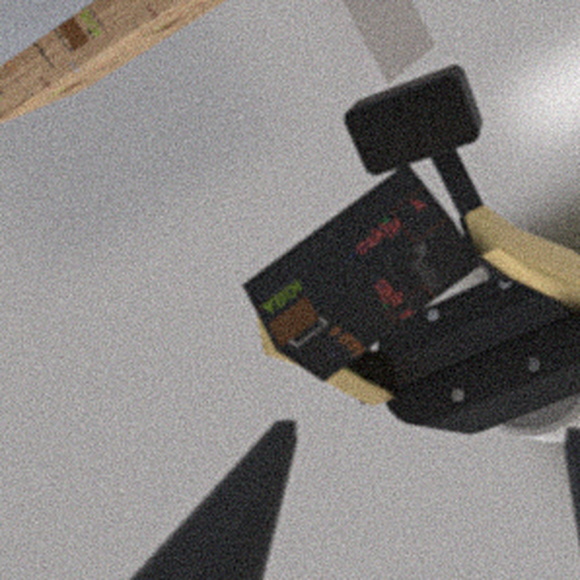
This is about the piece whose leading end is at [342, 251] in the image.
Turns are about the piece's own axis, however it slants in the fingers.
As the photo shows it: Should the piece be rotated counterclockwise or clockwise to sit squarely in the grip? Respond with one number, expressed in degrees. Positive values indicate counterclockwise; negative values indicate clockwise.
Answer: -18
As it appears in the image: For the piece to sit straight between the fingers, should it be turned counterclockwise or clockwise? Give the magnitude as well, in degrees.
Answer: 18° clockwise
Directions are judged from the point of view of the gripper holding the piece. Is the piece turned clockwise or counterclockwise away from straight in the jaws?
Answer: Clockwise
